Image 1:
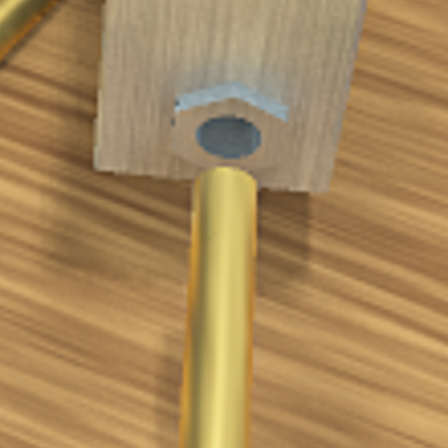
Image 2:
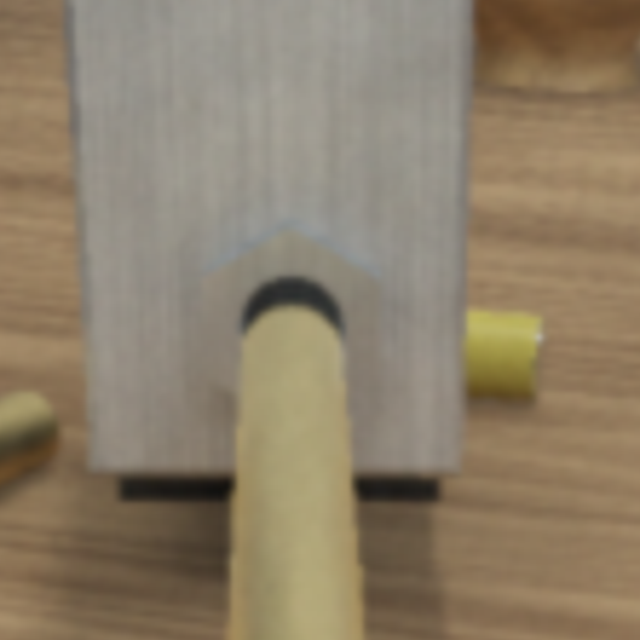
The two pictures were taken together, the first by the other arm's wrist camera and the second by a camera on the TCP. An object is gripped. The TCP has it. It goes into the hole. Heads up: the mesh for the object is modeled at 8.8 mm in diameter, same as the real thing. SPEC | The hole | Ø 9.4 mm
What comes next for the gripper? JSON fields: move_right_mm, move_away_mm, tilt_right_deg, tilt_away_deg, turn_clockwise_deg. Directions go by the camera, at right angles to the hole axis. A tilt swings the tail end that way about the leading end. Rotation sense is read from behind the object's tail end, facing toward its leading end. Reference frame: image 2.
{"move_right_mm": 0.1, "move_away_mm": 0.1, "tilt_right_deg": 0, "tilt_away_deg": 0, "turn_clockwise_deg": 0}
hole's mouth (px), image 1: (228, 137)
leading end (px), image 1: (225, 187)
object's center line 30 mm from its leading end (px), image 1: (217, 371)
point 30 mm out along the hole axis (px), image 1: (220, 313)
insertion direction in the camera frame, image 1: [0.15, -0.70, 0.70]
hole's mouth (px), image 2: (292, 328)
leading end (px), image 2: (291, 357)
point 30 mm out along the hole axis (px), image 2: (294, 438)
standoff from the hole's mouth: 9 mm
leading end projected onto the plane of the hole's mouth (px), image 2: (291, 327)
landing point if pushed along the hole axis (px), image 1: (228, 137)
